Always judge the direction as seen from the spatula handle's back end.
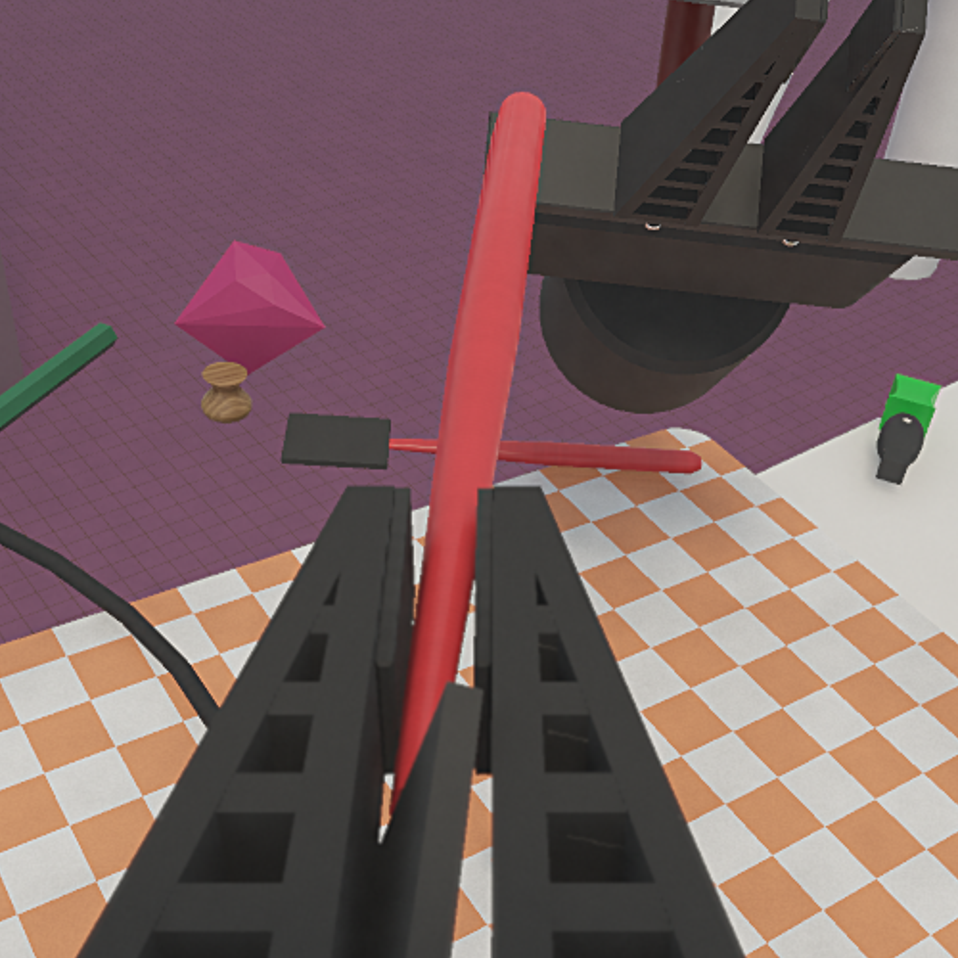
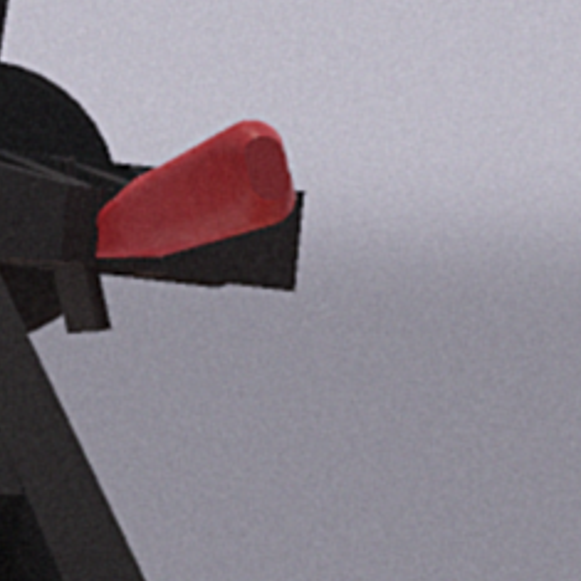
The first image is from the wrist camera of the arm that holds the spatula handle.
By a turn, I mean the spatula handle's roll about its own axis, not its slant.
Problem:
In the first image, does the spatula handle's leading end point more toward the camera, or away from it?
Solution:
away
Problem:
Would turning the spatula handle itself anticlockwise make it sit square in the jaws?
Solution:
yes
